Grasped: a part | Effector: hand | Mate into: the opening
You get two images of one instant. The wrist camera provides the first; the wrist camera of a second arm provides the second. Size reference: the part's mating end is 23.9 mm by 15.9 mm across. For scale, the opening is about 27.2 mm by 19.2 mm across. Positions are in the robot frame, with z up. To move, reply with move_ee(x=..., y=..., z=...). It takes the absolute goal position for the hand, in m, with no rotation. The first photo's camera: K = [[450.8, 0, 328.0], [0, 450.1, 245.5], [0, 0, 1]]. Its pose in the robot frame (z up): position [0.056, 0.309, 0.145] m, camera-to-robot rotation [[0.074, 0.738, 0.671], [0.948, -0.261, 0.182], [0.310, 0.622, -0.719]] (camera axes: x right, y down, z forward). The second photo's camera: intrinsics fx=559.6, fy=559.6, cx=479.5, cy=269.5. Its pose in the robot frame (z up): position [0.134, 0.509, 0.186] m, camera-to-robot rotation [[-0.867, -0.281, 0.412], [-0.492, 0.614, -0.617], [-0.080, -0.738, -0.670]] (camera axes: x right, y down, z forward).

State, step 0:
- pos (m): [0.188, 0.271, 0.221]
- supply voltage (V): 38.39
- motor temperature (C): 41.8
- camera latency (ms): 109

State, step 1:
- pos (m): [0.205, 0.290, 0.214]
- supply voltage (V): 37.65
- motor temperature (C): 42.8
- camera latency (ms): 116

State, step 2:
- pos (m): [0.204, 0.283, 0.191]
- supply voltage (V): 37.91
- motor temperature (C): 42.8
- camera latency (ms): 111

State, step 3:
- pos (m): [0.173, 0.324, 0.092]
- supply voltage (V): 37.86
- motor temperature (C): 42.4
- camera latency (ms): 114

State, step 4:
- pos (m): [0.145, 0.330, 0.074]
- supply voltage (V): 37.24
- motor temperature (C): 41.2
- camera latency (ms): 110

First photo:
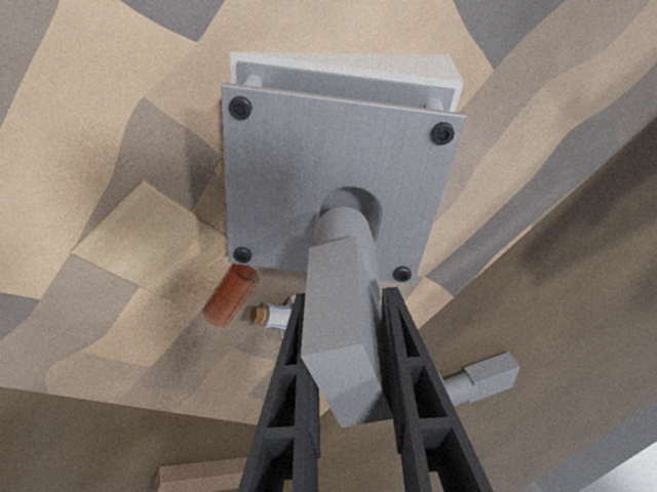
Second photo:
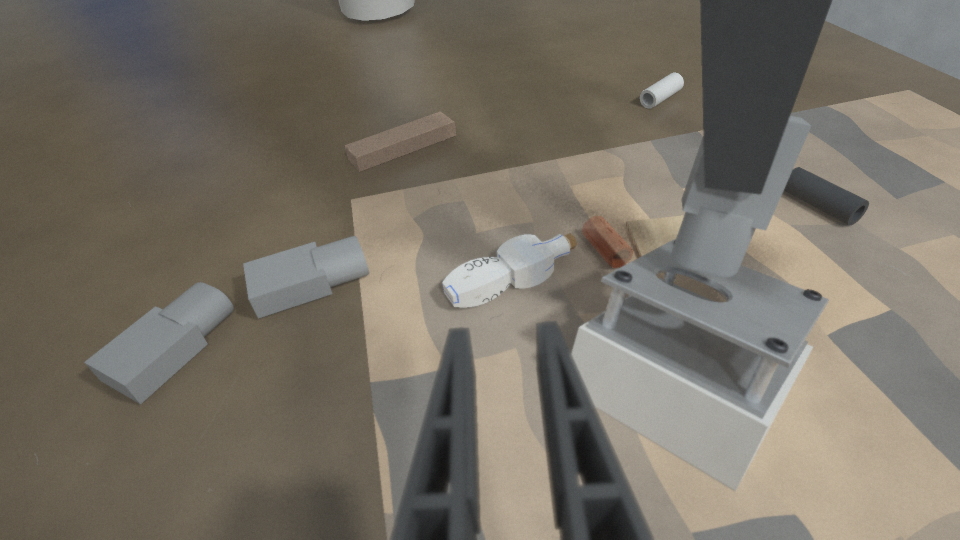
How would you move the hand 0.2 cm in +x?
move_ee(x=0.147, y=0.330, z=0.074)

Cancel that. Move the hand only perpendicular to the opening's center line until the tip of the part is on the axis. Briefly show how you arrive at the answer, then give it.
Now at [0.145, 0.330, 0.074]
Move by [0.001, 0.000, 0.000]
x: 0.145 + 0.001 = 0.146
y: 0.330 + 0.000 = 0.330
z: 0.074 + 0.000 = 0.074
Answer: move_ee(x=0.146, y=0.330, z=0.074)

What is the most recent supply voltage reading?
37.24 V

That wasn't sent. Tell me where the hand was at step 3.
[0.173, 0.324, 0.092]
